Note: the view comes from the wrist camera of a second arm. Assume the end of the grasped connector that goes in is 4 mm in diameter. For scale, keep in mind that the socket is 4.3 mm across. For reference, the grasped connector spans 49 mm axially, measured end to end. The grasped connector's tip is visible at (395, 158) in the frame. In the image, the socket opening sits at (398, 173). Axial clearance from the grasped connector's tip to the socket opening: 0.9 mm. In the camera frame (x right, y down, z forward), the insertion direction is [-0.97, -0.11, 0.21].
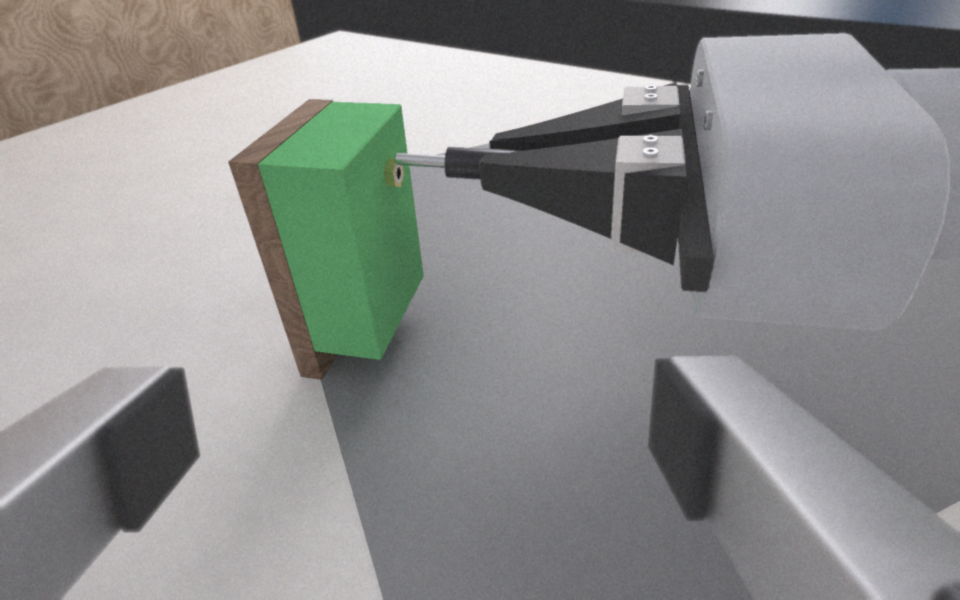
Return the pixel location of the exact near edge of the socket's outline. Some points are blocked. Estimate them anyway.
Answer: (396, 173)

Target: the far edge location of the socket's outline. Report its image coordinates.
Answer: (400, 173)

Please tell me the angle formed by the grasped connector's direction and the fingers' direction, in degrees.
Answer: 4

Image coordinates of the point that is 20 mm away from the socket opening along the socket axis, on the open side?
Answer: (454, 176)

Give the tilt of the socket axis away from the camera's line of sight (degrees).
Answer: 69

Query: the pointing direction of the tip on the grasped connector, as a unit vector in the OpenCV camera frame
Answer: [-0.98, -0.10, 0.16]

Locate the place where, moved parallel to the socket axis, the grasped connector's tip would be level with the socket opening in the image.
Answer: (393, 158)

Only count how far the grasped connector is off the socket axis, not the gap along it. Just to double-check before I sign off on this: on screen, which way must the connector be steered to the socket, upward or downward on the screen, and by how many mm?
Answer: Downward, 4.7 mm

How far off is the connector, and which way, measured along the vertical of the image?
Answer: 4.7 mm toward the top

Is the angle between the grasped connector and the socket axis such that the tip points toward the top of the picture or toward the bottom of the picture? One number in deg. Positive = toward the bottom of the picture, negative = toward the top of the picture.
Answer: 0

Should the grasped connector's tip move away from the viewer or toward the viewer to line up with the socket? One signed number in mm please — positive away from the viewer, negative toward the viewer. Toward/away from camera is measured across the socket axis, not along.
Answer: 5.5

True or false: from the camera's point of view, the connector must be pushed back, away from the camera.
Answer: True
